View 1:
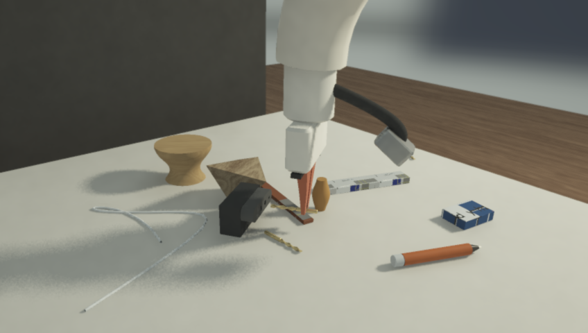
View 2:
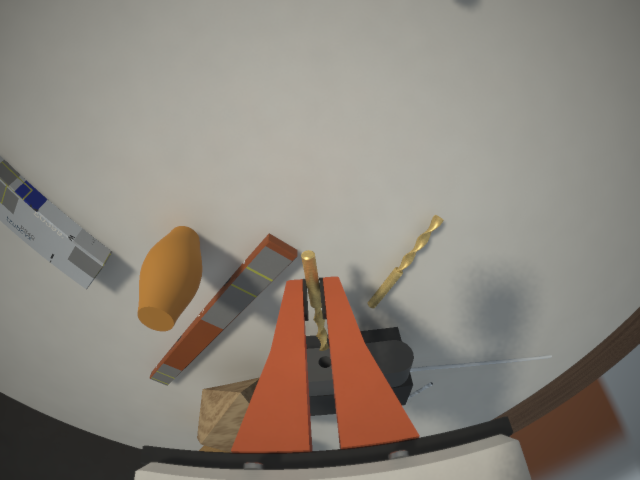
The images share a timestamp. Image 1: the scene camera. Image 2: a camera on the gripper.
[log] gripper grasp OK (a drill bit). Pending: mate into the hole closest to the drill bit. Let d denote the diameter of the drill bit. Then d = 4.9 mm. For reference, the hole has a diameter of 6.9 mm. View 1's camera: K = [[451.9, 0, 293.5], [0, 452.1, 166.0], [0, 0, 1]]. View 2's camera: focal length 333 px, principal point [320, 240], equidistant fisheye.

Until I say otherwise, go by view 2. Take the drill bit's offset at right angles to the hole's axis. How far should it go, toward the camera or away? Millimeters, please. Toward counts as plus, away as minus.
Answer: +3 mm

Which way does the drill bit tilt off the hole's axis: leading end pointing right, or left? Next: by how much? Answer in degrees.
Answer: right, 3°
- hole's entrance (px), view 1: [265, 202]
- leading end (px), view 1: [270, 205]
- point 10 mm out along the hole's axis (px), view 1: [272, 203]
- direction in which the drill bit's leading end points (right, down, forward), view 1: [-0.98, -0.11, 0.19]
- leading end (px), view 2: [324, 348]
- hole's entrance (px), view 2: [325, 361]
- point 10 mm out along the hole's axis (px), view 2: [324, 351]
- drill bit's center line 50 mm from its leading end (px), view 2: [311, 275]
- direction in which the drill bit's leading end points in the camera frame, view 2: [0.10, 0.78, 0.62]
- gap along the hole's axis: 8 mm
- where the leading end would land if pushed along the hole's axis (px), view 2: [324, 356]
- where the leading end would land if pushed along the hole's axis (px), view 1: [265, 204]
